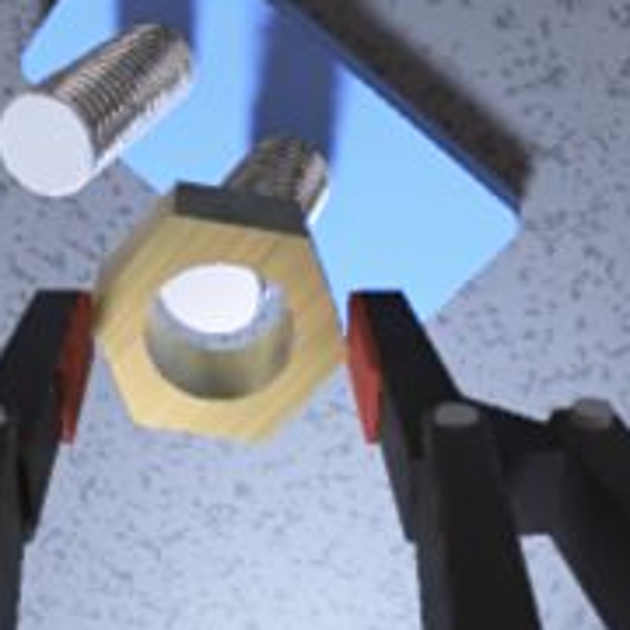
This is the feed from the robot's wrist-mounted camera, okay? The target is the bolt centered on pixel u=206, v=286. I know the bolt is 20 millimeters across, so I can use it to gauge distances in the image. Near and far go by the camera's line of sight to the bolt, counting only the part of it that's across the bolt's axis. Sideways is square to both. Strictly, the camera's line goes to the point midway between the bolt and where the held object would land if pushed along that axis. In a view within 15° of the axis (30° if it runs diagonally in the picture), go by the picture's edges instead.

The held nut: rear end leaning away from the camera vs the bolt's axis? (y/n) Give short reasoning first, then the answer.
Leading end at (219, 288)
10 mm back along its center line: (219, 314)
If it were straight, that would be at (197, 319)
The difference has a component of 14.3 px towards the camera
At about 5.71 px/mm, that's 14.3 / 5.71 = 2.5 mm
Its rear end leans asin(2.5 / 10) = 14° that way, so its leading end points away from the camera
Answer: no

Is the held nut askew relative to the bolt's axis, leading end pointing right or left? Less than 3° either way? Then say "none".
left

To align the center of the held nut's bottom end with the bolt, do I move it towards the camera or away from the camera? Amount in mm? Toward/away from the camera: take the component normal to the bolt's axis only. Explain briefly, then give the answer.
Leading end at (219, 288), bolt at (206, 286)
Gap along the axis ≈ 18.7 mm
Pushed straight on, it lands at (254, 238)
Its miss has a component of 67.0 px towards the camera
Scale that way ≈ 5.01 px/mm
Offset = 67.0 / 5.01 = 13.4 mm
Answer: away, 13.4 mm

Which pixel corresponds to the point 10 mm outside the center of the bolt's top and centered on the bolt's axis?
(187, 313)

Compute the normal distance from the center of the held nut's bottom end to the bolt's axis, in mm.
13.5 mm
